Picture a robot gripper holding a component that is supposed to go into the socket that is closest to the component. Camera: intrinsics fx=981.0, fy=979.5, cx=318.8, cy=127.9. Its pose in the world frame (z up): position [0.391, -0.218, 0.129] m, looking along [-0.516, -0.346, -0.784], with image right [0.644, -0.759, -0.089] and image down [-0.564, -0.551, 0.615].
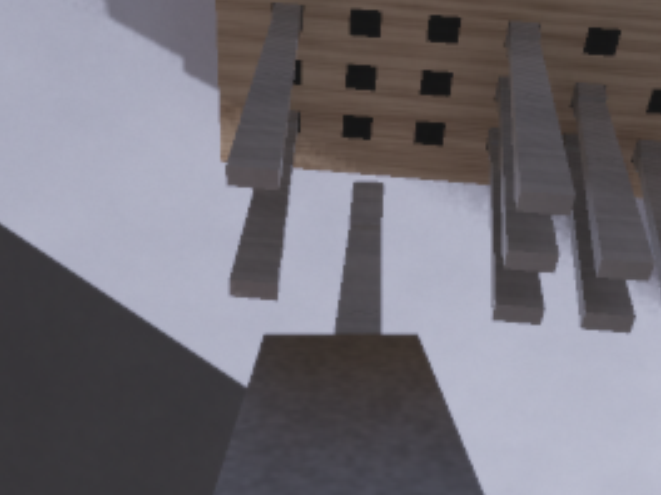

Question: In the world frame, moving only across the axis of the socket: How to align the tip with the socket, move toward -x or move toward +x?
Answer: -x

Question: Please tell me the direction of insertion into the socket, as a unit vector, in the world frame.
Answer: [0.00, 0.00, -1.00]

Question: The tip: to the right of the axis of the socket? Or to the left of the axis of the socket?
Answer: right

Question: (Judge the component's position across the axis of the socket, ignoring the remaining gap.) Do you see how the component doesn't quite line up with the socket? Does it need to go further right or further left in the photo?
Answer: It needs to go further left.

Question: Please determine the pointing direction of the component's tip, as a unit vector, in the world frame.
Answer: [0.01, 0.01, -1.00]

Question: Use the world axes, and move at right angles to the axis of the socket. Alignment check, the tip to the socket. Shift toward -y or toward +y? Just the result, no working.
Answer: +y

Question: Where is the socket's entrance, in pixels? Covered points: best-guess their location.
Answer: (361, 77)

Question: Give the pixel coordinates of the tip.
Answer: (368, 190)

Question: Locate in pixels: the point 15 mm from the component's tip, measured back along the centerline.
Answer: (362, 268)

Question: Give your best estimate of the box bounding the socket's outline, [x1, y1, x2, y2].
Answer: [345, 63, 377, 91]

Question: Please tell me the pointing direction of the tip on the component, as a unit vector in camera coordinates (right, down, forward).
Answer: [0.09, -0.62, 0.78]

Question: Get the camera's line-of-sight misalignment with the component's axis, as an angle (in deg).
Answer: 42

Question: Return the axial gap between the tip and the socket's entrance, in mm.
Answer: 27.4

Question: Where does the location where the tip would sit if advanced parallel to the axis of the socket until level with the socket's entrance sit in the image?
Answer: (376, 78)

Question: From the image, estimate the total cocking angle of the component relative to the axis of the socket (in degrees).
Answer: 1
